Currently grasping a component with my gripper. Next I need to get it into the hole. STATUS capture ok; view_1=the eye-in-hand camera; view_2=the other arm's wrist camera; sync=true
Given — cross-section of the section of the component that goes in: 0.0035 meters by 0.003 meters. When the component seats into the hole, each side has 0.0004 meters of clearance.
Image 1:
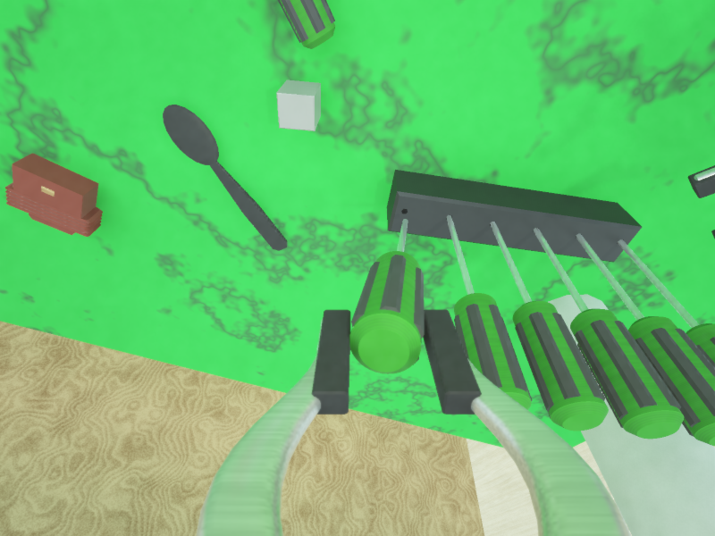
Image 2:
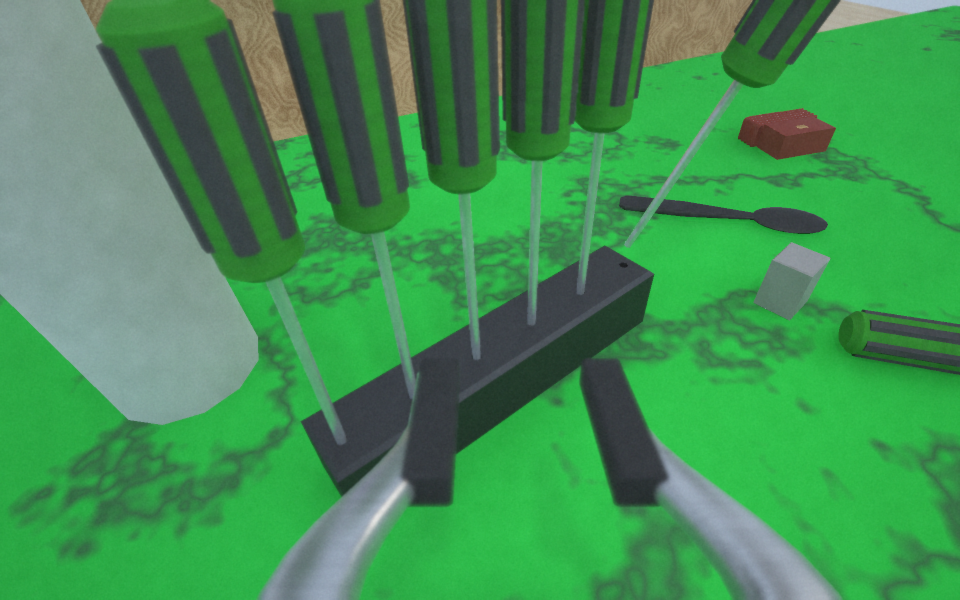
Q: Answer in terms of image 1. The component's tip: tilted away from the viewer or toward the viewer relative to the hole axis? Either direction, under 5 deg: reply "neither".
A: away
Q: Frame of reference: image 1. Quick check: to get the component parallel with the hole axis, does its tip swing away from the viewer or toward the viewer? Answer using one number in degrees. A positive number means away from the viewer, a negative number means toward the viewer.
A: -19
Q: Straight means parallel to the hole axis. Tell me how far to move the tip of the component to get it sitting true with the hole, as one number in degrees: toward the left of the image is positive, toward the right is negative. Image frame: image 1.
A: 4°
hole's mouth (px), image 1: (404, 211)
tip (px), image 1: (405, 221)
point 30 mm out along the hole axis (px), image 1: (407, 239)
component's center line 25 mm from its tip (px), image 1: (403, 232)
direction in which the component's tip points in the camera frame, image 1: [0.17, -0.38, 0.91]
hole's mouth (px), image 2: (623, 265)
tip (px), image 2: (627, 245)
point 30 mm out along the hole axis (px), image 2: (634, 209)
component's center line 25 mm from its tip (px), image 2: (656, 203)
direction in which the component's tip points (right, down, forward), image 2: [-0.27, 0.63, 0.73]
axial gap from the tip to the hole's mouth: 11.1 mm
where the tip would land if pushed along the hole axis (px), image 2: (623, 264)
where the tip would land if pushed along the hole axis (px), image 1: (404, 211)
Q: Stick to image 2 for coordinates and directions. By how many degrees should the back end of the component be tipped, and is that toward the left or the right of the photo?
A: 19°, toward the left.
